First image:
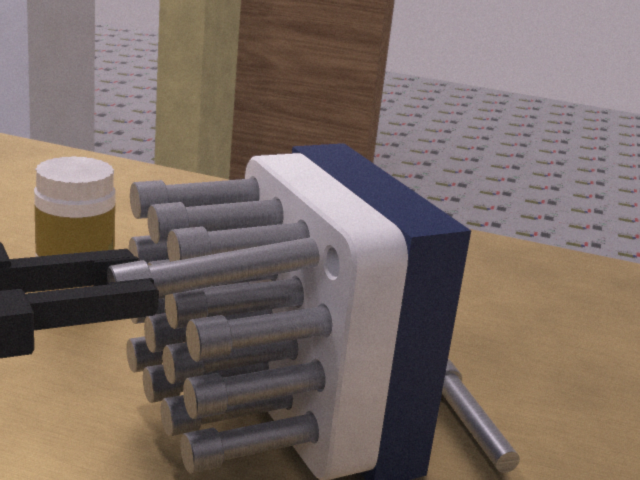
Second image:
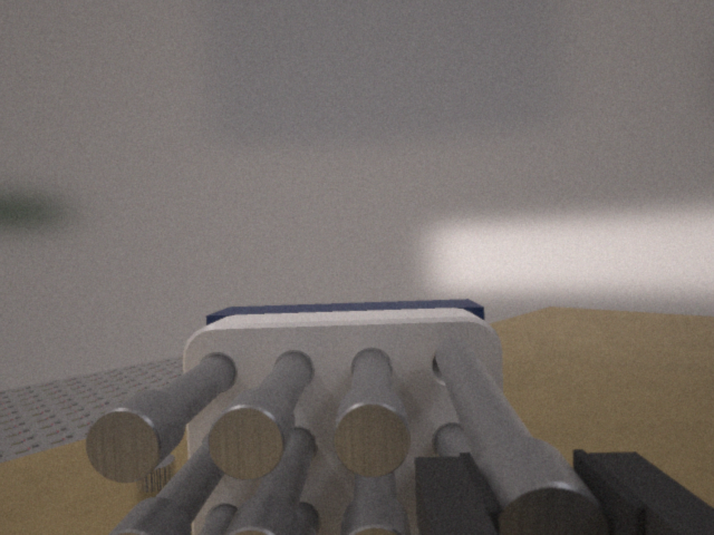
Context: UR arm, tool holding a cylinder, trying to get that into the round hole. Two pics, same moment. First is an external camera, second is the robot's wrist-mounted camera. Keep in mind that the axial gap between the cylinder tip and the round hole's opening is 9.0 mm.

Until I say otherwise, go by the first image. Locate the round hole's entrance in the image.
(331,262)

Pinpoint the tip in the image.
(313,252)

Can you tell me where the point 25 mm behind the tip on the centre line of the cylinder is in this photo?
(255,262)

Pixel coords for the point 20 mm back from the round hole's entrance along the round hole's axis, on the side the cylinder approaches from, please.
(287,267)

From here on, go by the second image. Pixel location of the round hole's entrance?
(450,365)

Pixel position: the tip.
(454,355)

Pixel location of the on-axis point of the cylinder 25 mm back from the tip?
(469,384)

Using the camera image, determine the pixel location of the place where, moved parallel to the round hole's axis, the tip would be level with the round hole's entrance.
(449,349)

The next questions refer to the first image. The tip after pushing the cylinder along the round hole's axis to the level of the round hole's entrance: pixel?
(332,249)

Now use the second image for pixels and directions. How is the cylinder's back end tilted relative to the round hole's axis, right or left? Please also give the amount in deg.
1° left

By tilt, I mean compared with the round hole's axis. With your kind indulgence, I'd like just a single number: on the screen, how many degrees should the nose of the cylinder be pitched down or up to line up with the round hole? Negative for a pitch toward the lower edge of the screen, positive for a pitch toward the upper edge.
-4°

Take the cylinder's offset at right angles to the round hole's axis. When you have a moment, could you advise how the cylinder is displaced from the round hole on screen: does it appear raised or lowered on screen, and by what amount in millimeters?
Raised, 5.7 mm

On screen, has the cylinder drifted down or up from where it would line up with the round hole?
Up
